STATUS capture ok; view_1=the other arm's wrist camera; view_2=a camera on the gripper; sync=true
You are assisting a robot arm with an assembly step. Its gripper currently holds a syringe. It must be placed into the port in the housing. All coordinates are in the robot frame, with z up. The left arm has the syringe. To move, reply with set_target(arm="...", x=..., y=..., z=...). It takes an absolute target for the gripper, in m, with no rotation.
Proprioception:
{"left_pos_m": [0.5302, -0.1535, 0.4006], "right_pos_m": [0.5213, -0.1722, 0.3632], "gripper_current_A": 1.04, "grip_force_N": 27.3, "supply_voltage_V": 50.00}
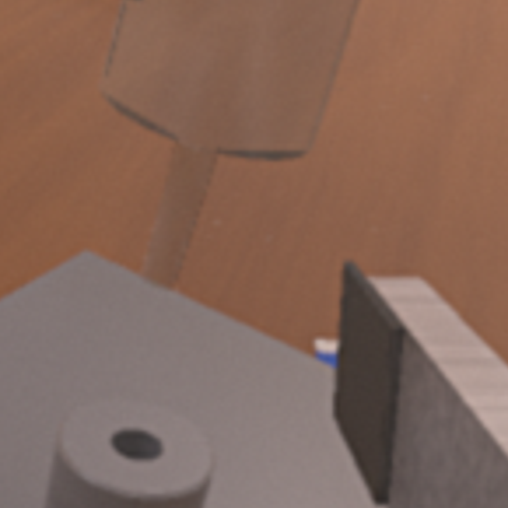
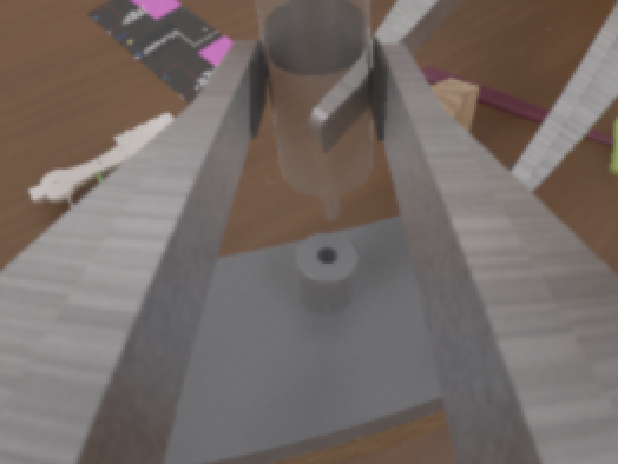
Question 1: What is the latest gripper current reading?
1.04 A
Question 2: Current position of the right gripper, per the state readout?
[0.5213, -0.1722, 0.3632]
